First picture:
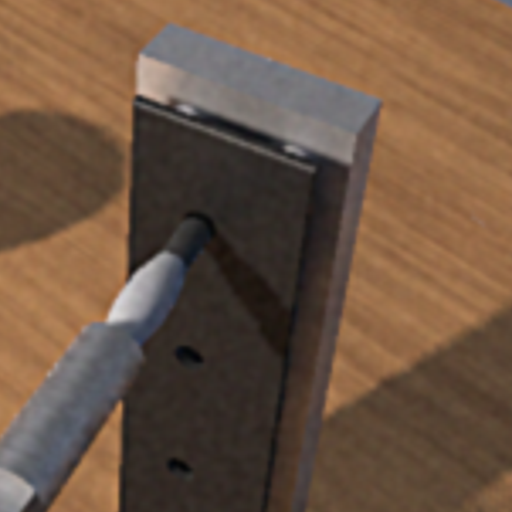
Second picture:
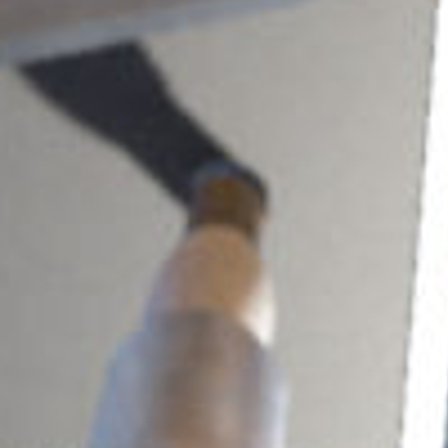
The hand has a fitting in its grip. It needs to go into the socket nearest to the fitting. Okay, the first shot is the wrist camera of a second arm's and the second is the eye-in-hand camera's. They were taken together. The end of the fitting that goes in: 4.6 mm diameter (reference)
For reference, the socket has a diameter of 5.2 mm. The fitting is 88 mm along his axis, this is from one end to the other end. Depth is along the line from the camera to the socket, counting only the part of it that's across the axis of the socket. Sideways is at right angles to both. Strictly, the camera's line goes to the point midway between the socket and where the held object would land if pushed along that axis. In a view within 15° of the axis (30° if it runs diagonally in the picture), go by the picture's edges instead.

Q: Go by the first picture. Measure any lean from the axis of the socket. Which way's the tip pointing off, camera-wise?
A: Away from the camera.
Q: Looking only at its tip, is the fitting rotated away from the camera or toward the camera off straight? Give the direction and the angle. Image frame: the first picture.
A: Away from the camera, 4°
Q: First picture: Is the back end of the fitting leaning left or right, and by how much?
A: Right, 2°
